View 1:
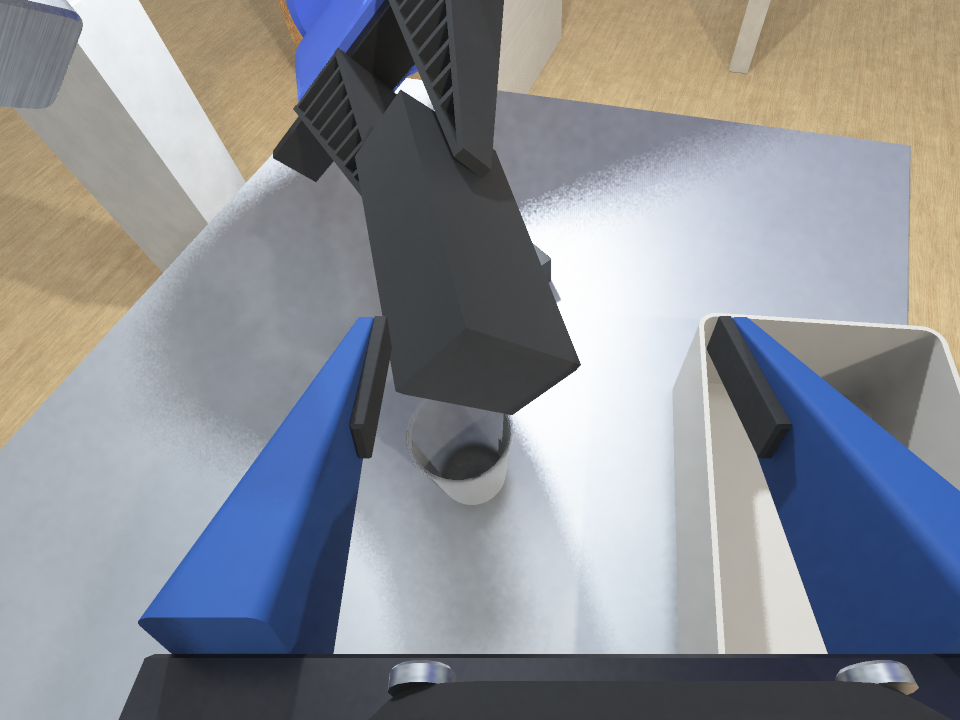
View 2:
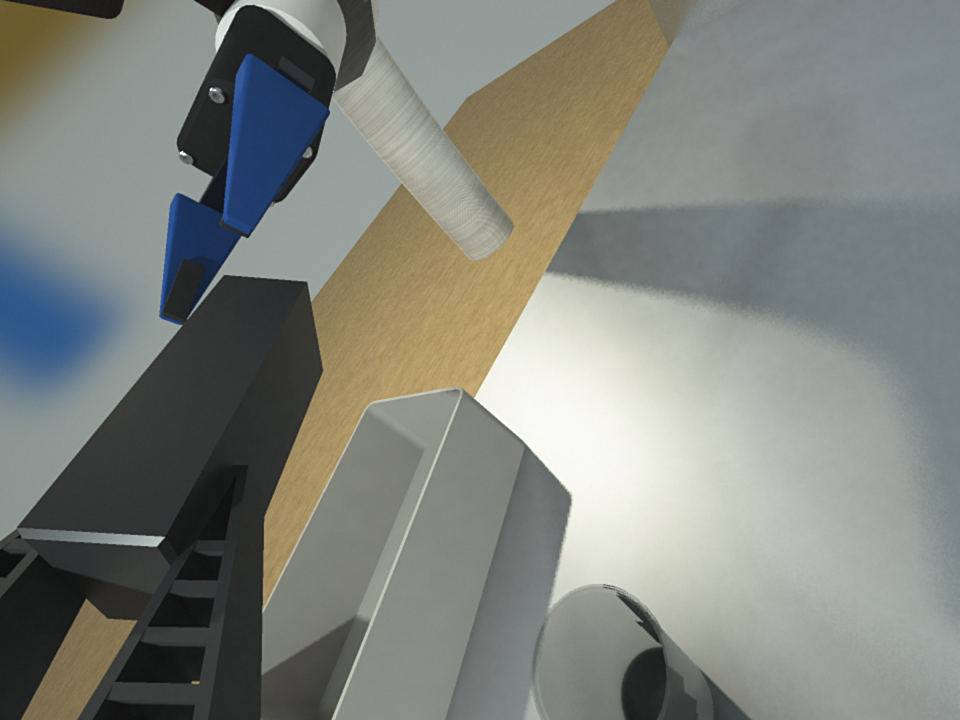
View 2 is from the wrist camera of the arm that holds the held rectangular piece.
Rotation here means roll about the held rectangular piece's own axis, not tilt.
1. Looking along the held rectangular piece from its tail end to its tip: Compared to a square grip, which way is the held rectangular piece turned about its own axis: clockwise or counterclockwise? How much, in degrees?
Clockwise, 6°
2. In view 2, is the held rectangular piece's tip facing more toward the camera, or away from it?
Away
